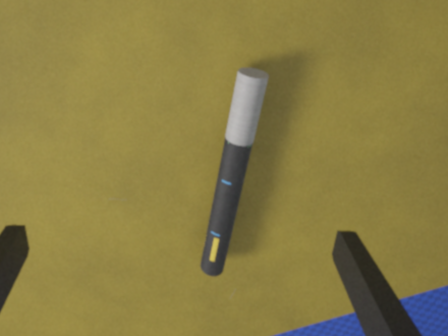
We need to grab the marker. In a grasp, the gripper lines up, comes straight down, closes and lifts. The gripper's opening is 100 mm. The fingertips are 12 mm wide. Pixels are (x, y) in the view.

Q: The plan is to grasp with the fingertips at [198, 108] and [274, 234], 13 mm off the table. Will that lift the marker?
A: No.
